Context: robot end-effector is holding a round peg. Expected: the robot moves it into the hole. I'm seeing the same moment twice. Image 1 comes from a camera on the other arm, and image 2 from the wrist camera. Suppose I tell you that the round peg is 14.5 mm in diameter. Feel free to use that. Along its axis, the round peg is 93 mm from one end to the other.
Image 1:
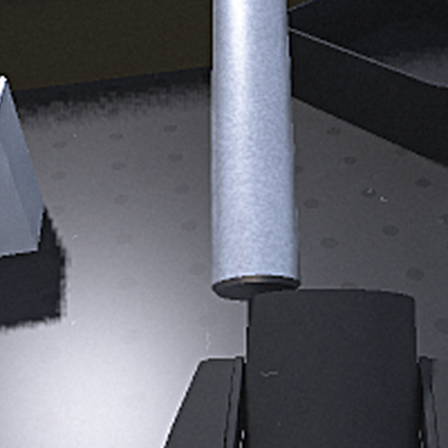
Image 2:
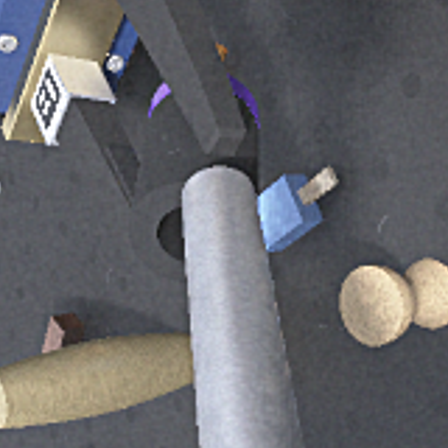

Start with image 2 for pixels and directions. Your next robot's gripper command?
Tilt the round peg's tail end 6 degrees left, pivoting on its tip. Move the round peg 4 mm left and 11 mm to the far side. Then guide it straight in.
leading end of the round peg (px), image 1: (256, 291)
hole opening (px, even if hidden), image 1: (331, 300)
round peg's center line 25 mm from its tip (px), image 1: (253, 152)
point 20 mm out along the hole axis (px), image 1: (331, 182)
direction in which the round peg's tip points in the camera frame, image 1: [0.07, 0.91, -0.41]
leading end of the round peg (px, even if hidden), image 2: (218, 196)
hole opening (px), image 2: (193, 235)
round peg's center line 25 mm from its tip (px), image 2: (229, 277)
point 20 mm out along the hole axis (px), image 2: (187, 301)
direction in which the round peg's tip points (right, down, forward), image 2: [-0.12, -0.67, 0.73]
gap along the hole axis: 1 mm
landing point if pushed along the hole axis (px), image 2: (218, 192)
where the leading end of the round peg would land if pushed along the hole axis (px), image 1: (256, 300)
